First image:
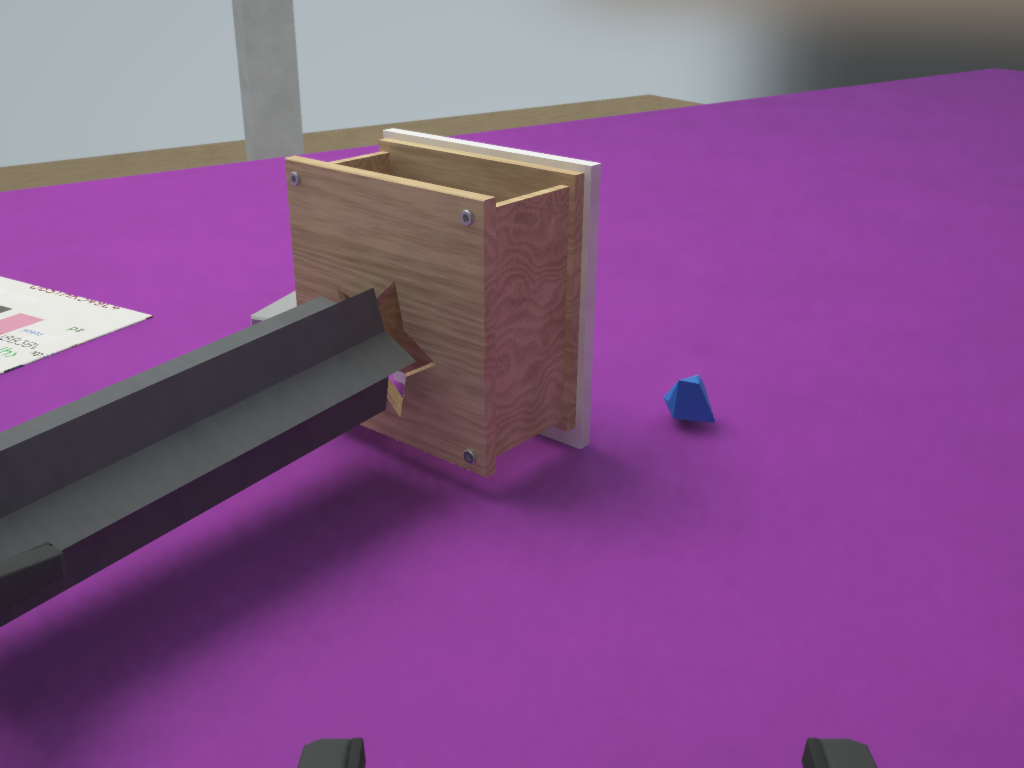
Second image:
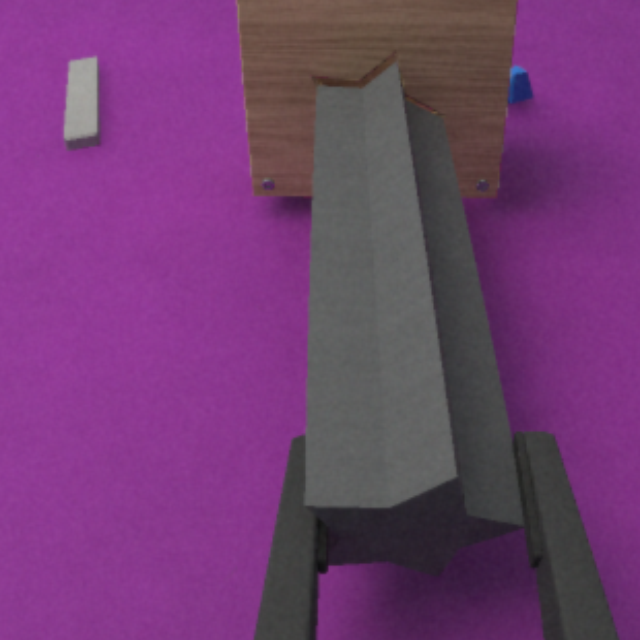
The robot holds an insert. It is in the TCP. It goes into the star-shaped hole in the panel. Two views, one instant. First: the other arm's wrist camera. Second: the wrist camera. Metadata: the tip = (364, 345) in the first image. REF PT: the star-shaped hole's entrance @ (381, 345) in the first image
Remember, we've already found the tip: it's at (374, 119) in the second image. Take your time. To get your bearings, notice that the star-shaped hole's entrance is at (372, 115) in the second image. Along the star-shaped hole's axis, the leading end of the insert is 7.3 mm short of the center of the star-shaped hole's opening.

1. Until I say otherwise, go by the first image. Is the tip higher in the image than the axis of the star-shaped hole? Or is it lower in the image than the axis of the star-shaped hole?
Higher
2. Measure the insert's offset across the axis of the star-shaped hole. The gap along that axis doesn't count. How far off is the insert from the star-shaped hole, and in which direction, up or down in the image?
2 mm up
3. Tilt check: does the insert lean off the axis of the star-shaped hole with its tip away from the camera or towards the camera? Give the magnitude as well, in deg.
1 degree away
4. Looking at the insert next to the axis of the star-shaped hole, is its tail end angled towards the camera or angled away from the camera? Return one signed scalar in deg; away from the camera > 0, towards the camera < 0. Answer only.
-1
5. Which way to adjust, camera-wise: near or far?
Far.
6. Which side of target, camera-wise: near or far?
Near.
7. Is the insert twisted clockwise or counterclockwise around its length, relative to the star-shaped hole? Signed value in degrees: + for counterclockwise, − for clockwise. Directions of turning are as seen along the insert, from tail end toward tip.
0
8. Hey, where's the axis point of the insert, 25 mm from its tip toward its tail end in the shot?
(301, 376)
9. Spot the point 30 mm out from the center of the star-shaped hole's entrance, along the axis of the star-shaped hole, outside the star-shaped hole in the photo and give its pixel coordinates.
(303, 375)
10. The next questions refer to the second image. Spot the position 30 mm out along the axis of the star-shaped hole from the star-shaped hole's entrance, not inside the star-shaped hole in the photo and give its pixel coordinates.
(371, 167)
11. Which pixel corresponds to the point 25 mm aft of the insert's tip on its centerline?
(378, 168)
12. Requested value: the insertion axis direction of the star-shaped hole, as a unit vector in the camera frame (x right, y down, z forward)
[0.00, -0.55, 0.83]
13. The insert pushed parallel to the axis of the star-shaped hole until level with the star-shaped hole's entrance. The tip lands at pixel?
(374, 108)
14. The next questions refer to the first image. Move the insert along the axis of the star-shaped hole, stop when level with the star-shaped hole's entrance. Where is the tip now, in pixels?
(382, 338)
